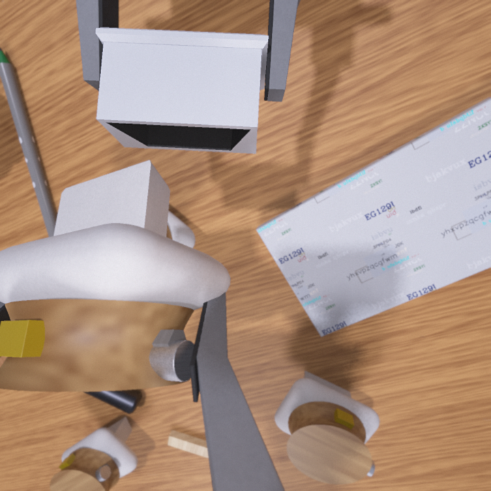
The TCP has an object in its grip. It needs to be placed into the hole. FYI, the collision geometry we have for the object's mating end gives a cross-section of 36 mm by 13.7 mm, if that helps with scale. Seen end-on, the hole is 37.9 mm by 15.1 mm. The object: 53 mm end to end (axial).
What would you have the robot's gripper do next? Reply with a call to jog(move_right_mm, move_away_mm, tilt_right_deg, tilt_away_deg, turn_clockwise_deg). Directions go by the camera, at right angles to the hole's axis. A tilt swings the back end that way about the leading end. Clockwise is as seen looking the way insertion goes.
jog(15.8, -11.1, 1, 13, 28)
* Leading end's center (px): [122, 185]
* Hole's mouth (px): [184, 138]
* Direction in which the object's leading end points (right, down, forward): [0.01, -0.96, 0.28]
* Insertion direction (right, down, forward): [0.06, -1.00, 0.08]
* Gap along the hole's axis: 13.0 mm
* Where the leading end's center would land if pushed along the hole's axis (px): [126, 142]
